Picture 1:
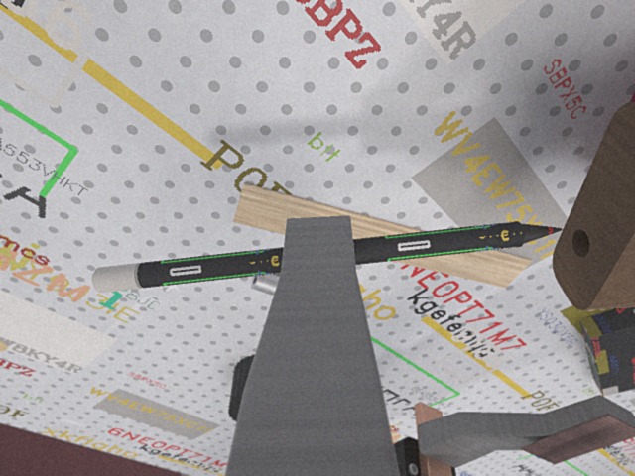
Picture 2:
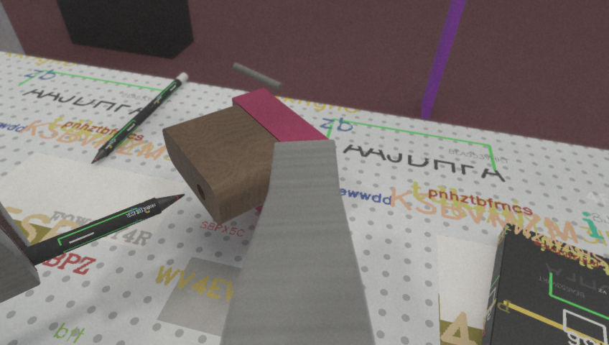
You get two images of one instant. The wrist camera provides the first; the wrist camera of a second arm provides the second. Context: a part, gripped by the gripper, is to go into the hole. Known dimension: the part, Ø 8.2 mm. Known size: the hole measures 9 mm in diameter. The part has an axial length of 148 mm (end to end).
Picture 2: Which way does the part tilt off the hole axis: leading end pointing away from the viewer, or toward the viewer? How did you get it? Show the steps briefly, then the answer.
If it were straight, the part would be seen about 79° from end-on
It's seen about 77° from end-on
Its tail end leans 79 - 77 = 2° toward the viewer, so its leading end points away from the viewer
Final answer: away
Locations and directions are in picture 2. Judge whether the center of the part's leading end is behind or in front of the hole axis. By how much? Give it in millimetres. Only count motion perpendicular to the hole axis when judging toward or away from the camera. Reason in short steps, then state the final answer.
Picture 2: leading end at (184, 194), hole at (201, 192)
Picture 1: leading end at (561, 229), hole at (580, 243)
Let g be the gap along the axis, d the offset away from picture 2's camera, and s the offset downward in picture 2
s ≈ -2.1 mm
In picture 2 it looks 7.6 mm out along the axis: 0.97 g + 0.22 d = 7.6
In picture 1 it looks -4.8 mm across the axis (down is positive): -1.0 d - 0.01 s = -4.8
Solving: g = 6.7 mm, d = 4.8 mm
Final answer: 4.8 mm behind
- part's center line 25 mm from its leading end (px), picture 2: (133, 215)
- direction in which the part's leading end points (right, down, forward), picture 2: [0.78, -0.35, 0.51]
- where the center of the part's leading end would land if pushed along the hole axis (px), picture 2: (197, 189)
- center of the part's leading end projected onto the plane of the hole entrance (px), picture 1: (583, 227)
